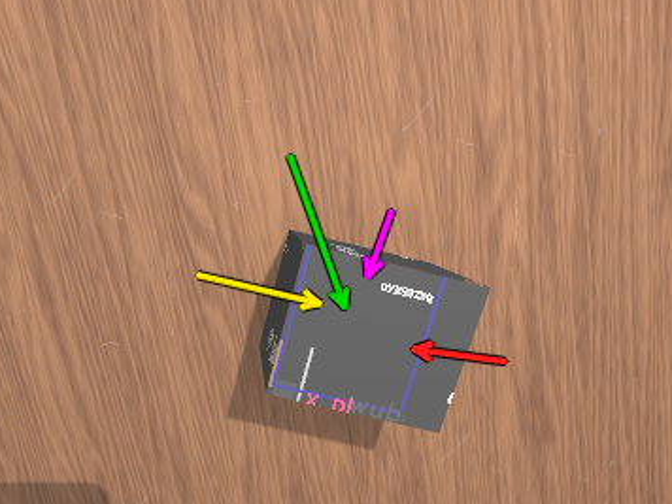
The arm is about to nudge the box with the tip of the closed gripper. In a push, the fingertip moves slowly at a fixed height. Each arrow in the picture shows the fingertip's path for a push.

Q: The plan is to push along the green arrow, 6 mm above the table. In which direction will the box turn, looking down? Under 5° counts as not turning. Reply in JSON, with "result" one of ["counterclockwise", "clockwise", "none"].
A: {"result": "counterclockwise"}
